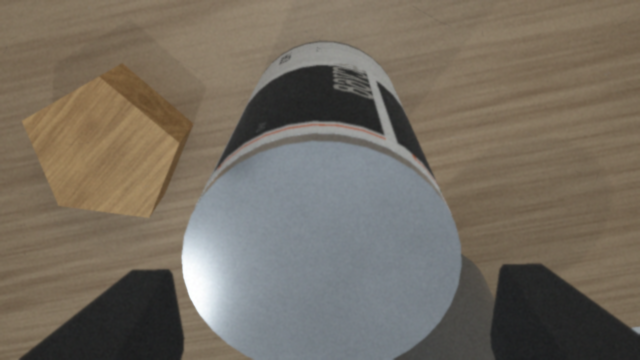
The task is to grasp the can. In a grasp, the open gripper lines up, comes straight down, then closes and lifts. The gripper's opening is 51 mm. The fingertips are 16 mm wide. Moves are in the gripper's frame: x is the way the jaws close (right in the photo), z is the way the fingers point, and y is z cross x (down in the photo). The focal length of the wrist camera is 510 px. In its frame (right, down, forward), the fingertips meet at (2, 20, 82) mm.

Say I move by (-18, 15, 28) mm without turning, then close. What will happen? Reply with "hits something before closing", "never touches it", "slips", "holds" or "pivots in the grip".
never touches it

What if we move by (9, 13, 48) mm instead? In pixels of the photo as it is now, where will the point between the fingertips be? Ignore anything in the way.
(370, 224)
